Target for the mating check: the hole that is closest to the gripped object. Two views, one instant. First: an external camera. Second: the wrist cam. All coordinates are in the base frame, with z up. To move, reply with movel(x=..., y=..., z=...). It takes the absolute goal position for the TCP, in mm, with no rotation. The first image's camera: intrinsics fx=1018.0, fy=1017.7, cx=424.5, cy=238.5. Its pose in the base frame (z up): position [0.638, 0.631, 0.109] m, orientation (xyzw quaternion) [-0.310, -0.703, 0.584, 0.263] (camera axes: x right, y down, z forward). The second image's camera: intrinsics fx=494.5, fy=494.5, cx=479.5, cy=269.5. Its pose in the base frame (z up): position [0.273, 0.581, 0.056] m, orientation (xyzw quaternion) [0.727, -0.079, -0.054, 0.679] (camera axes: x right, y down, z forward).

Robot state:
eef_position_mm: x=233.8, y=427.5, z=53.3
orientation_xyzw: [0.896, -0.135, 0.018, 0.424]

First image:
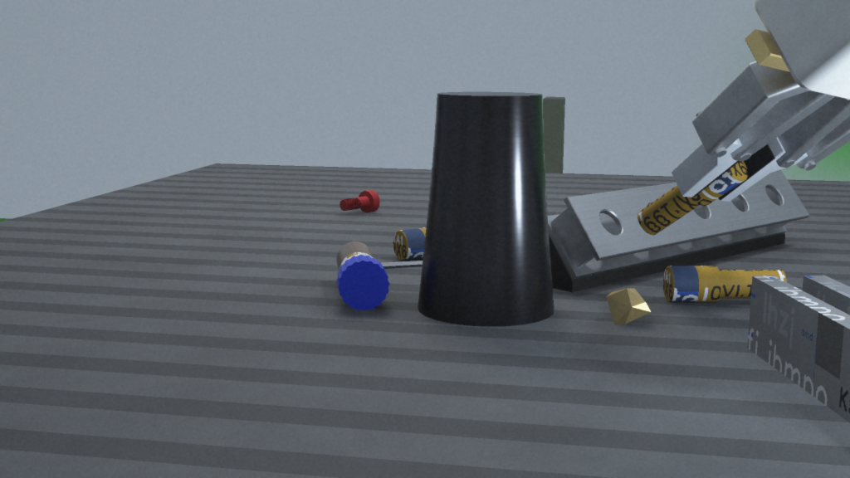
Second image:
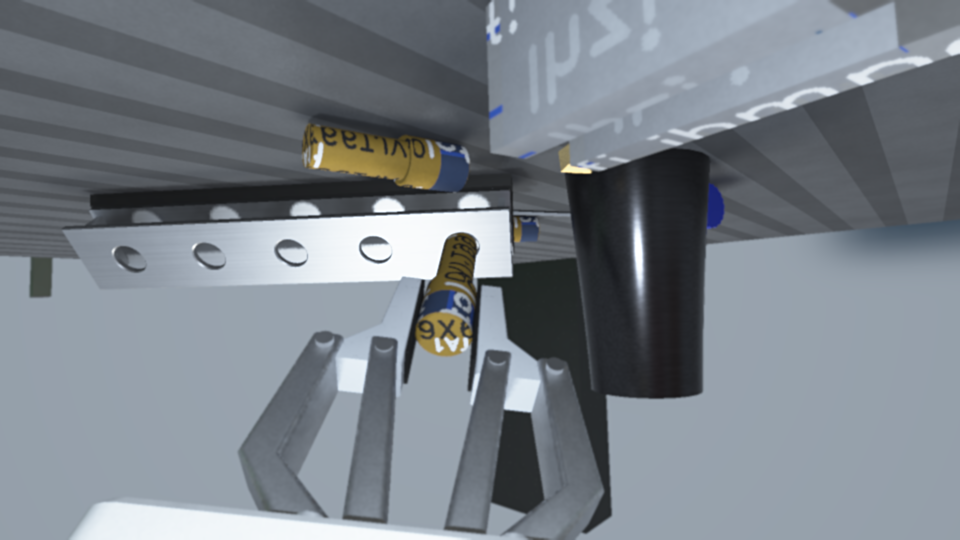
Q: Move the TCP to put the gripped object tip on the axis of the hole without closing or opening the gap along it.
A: movel(x=231.3, y=420.5, z=62.3)
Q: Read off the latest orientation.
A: [0.896, -0.135, 0.018, 0.424]
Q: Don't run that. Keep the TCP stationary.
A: movel(x=233.8, y=427.5, z=53.3)
